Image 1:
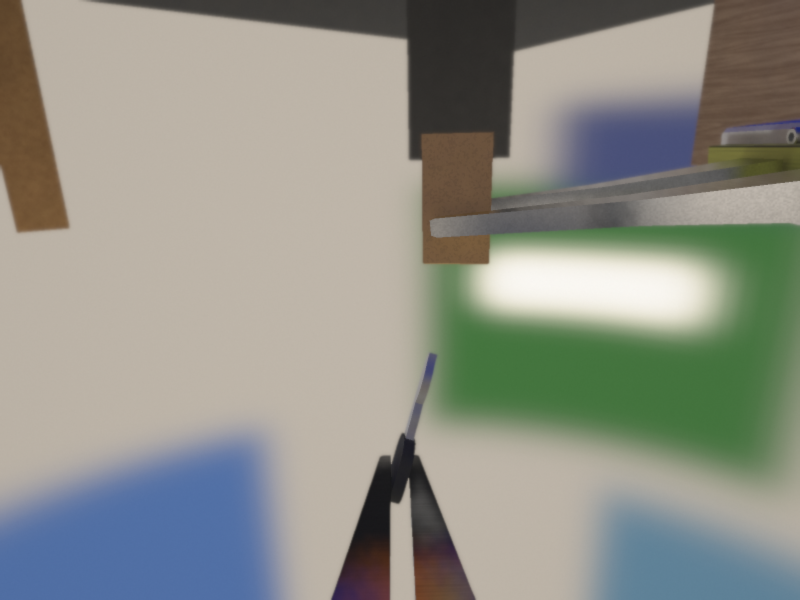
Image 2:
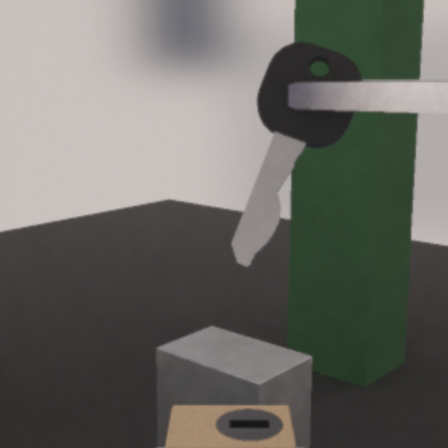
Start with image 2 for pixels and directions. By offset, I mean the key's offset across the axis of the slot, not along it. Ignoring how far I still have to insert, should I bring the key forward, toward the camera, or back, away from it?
I should bring it forward.

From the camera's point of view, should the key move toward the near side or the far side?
Toward the near side.

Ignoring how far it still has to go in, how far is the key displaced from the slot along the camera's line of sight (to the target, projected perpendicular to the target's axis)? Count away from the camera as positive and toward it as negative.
+6.0 mm

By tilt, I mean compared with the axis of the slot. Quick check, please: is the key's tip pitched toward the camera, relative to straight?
Yes

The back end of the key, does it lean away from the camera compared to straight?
Yes

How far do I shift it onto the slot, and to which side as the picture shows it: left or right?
1.3 mm to the right

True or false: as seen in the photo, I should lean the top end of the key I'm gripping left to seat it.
True

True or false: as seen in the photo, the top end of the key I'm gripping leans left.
False

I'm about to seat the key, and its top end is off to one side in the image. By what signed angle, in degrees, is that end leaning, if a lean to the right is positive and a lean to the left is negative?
21°
